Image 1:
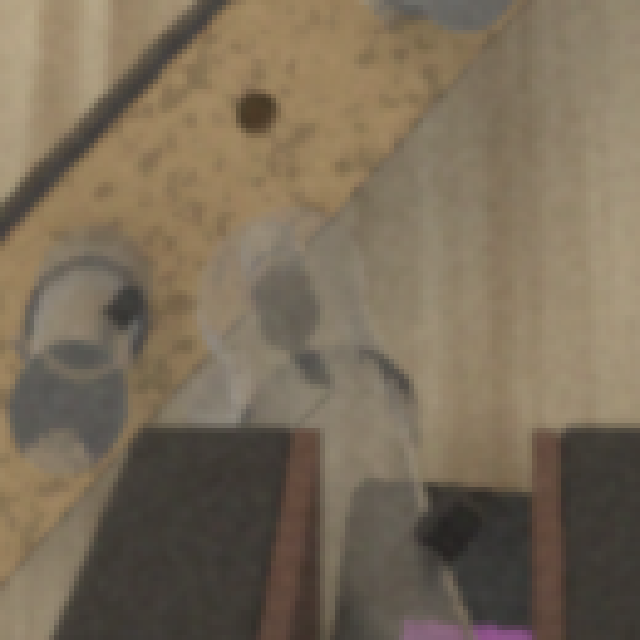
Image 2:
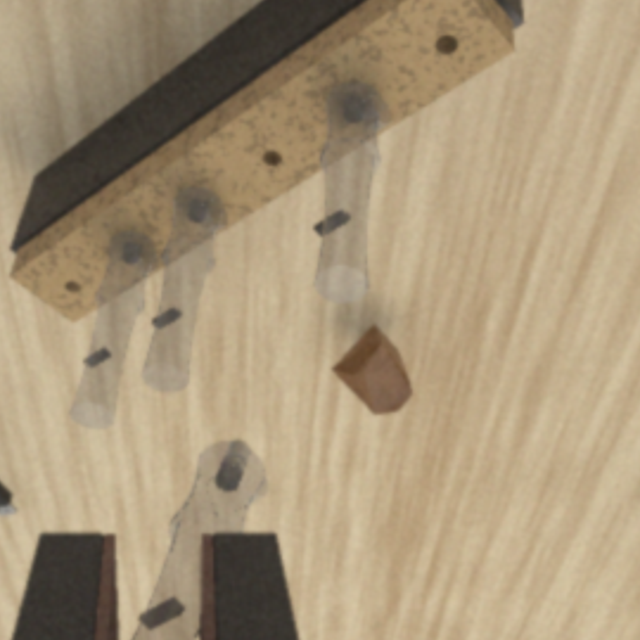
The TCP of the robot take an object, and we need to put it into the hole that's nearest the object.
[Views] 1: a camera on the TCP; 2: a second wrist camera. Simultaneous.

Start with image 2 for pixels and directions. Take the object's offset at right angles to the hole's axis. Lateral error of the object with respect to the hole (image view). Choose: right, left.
Right
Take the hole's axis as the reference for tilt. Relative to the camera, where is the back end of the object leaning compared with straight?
Toward the camera
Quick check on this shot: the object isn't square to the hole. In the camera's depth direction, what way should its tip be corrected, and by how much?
Toward the camera, 18°
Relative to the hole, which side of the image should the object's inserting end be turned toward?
Left
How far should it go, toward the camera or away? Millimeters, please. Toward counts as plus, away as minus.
-0.8 mm
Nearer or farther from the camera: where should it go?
farther
